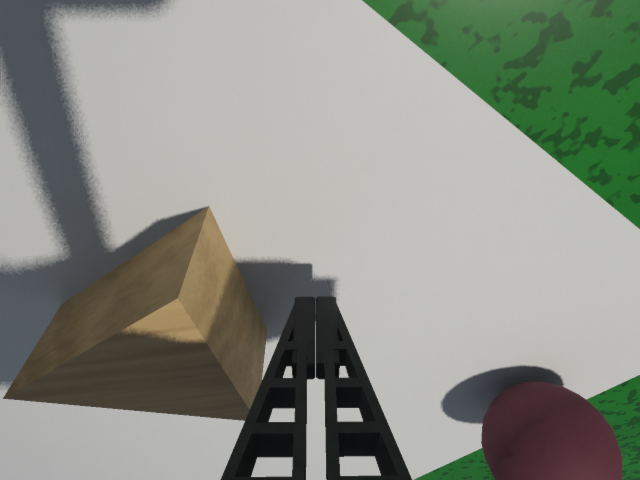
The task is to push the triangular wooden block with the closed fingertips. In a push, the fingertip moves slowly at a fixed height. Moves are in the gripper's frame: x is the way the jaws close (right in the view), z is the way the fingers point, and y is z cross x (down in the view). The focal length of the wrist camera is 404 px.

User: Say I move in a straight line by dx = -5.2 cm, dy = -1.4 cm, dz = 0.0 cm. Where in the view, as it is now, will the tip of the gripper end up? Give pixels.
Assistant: (152, 276)

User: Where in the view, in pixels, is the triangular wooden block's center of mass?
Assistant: (164, 328)

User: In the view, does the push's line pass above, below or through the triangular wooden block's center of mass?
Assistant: Above it

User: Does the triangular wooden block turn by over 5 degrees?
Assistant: Yes

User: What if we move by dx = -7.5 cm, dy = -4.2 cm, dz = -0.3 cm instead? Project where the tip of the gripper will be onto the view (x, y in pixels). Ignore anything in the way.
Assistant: (34, 209)

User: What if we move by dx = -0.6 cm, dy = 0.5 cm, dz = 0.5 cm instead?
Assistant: (300, 303)

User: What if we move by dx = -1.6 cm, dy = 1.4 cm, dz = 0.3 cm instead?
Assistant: (271, 322)
